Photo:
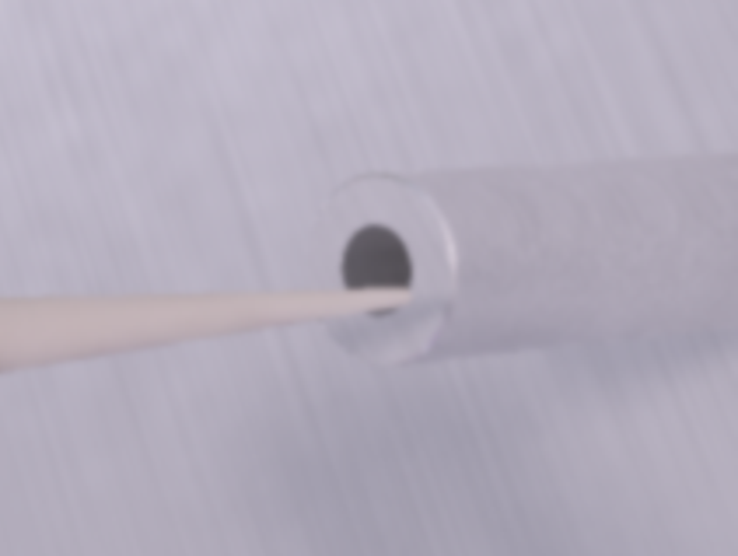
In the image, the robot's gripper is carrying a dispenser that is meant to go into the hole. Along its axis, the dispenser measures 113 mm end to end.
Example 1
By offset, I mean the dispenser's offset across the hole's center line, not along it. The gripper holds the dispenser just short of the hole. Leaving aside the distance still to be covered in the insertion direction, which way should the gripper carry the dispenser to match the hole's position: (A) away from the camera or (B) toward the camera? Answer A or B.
A
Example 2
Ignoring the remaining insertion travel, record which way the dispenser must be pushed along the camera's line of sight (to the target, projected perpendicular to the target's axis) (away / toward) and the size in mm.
Away, 11.7 mm
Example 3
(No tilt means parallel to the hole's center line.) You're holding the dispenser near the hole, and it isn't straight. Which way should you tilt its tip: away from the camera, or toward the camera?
away
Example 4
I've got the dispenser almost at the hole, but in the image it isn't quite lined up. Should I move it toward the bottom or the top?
top
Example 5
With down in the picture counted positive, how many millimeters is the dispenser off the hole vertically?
2.9 mm
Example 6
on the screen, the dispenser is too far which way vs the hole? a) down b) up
a
